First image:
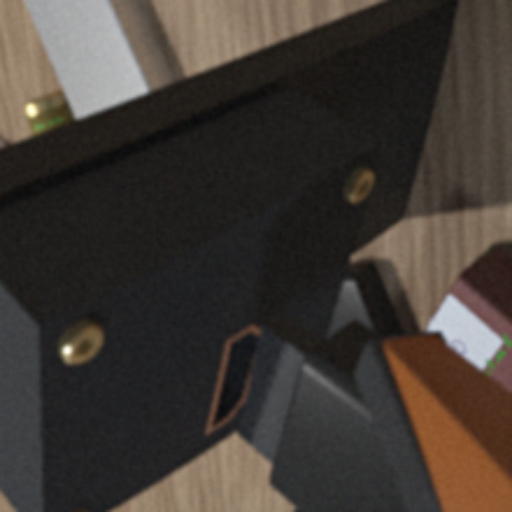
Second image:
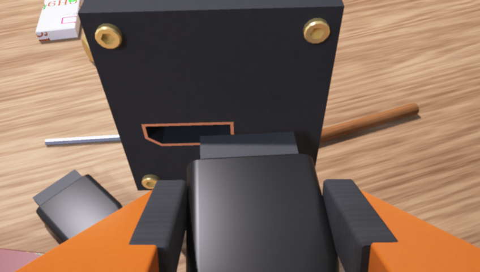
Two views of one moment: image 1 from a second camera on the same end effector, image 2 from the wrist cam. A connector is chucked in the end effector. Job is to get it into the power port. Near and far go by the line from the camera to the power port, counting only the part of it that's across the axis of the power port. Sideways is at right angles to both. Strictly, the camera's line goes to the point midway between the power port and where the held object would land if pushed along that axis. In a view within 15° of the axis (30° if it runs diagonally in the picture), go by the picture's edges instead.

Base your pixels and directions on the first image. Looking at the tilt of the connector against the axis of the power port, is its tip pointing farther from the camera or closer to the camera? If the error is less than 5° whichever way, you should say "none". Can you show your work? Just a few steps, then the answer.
Tip at (264, 371)
20 mm back along its center line: (368, 451)
If it were straight, that would be at (364, 458)
The difference has a component of 1.1 px closer to the camera
At about 1.46 px/mm, that's 1.1 / 1.46 = 0.8 mm
Its back end leans asin(0.8 / 20) = 2° that way, so its tip points farther from the camera
Answer: none
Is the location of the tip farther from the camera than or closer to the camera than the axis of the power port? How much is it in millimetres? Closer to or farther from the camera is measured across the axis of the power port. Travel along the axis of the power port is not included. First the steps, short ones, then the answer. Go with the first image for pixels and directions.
The first image: tip at (264, 371), power port at (235, 378)
The second image: tip at (246, 142), power port at (189, 134)
Let g be the gap along the axis, d the offset away from the first image's camera, and s the offset downward in the first image
s ≈ -3.8 mm
In the first image it looks 2.4 mm out along the axis: 0.92 g + 0.38 d + 0.01 s = 2.4
In the second image it looks 14.7 mm across the axis (right is positive): -0.71 d - 0.7 s = 14.7
Solving: g = 9.7 mm, d = -17.0 mm
Answer: 17.0 mm closer
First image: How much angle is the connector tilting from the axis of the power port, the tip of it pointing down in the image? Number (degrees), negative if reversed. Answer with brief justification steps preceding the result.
Tip at (264, 371)
20 mm back along its center line: (368, 451)
If it were straight, that would be at (364, 458)
The difference has a component of 7.6 px up in the image
At about 7.62 px/mm, that's 7.6 / 7.62 = 1.0 mm
Its back end leans asin(1.0 / 20) = 3° that way, so its tip points down in the image
Answer: 3
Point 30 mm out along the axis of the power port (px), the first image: (363, 493)
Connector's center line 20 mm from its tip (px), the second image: (254, 209)
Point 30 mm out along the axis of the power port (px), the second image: (180, 227)
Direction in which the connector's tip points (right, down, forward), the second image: [-0.08, -0.73, 0.68]
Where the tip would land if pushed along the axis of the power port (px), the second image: (245, 116)
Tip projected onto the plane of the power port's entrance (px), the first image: (220, 332)
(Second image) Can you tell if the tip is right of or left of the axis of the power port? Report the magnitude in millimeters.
15.5 mm right
